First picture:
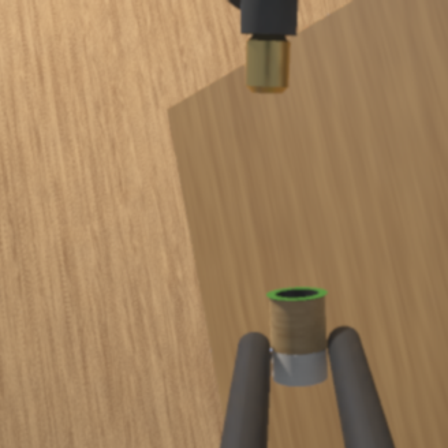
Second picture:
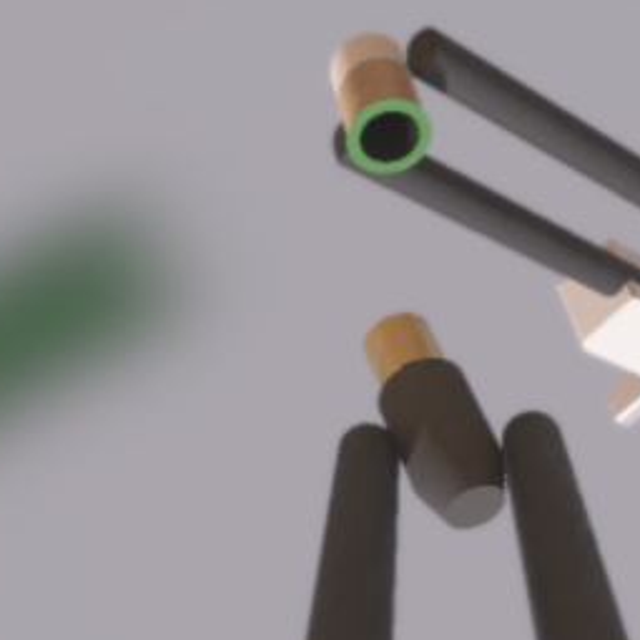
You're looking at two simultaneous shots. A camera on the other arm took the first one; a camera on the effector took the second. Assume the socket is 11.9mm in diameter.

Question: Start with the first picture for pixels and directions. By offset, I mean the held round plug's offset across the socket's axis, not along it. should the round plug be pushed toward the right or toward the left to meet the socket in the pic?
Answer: toward the right
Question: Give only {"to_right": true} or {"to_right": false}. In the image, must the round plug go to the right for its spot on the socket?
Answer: {"to_right": true}
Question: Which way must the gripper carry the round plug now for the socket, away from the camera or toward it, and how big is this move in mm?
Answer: Toward the camera, 7.1 mm.
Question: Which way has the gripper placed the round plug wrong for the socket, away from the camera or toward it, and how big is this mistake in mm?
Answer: Away from the camera, 7.1 mm.
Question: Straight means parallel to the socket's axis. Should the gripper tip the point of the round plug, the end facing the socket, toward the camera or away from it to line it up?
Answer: Toward the camera
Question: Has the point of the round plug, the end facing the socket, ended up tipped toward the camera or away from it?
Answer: Away from it
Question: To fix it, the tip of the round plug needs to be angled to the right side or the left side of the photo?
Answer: It needs to be angled to the right side.
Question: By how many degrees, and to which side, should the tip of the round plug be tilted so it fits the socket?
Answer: 5° to the right
